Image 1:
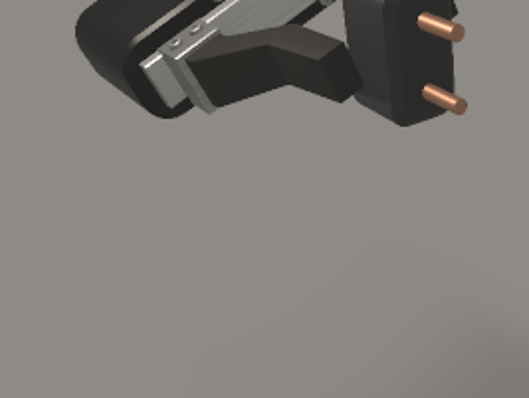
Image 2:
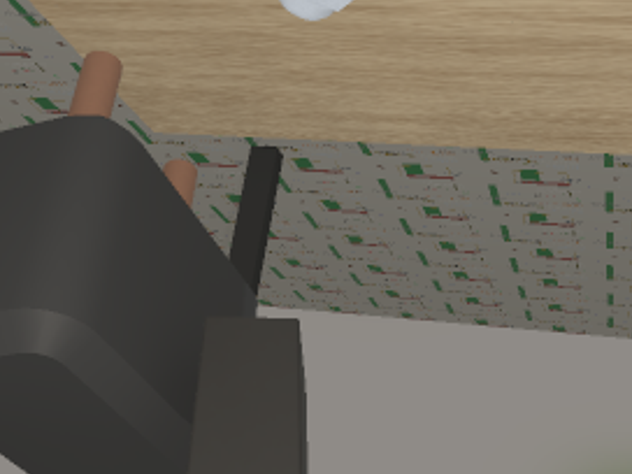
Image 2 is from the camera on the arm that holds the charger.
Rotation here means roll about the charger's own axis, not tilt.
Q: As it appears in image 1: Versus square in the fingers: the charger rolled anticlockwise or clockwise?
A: clockwise
